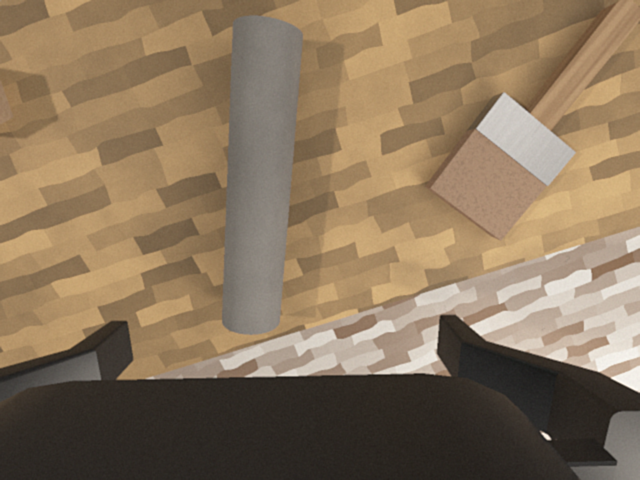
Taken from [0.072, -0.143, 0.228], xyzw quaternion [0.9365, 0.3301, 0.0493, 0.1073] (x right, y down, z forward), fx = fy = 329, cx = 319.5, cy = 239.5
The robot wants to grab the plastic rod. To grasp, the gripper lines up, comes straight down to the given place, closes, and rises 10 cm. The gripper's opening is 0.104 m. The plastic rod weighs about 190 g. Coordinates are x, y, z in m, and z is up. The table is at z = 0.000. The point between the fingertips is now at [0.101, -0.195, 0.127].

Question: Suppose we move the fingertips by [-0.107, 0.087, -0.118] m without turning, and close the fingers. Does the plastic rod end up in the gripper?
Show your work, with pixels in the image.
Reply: Open fingertips: [159, 27] and [336, 27]
Their height above the table: 0.009 m
Way in: clear.
The fingers overlap it by 0.030 m from their tips.
They only catch its edge, so the first finger pushes it aside.
Answer: No.
